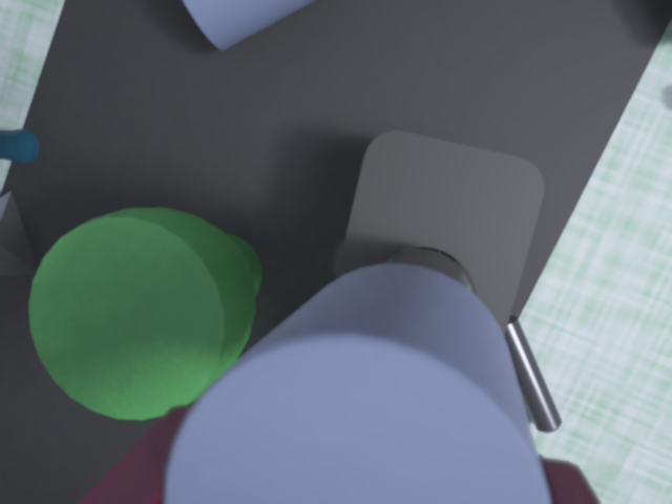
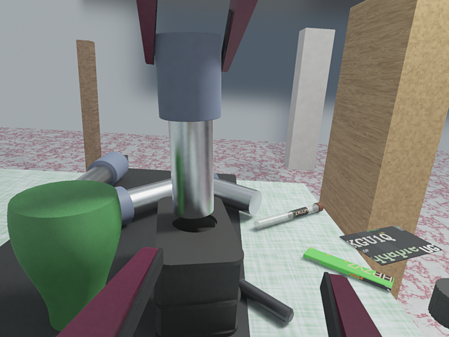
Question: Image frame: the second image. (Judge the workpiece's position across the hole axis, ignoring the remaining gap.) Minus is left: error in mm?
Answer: -1 mm
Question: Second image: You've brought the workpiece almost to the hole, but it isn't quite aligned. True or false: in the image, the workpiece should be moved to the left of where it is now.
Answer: False
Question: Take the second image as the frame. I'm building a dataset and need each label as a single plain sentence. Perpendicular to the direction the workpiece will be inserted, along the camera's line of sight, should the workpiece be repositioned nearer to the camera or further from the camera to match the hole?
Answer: It should be repositioned nearer to the camera.
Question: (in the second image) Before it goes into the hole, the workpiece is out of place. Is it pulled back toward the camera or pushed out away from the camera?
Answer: Pushed out
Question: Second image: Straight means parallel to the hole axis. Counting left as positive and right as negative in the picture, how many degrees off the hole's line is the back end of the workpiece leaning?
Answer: 3.5°
